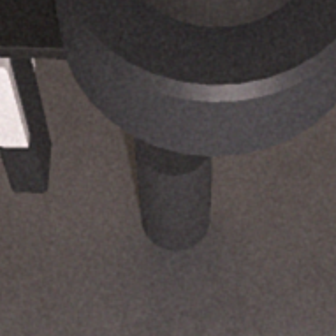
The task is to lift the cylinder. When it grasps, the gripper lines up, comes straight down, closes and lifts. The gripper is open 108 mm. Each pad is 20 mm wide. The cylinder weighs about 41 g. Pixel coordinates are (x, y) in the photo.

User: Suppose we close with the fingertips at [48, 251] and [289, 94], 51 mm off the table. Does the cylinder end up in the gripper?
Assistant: Yes.
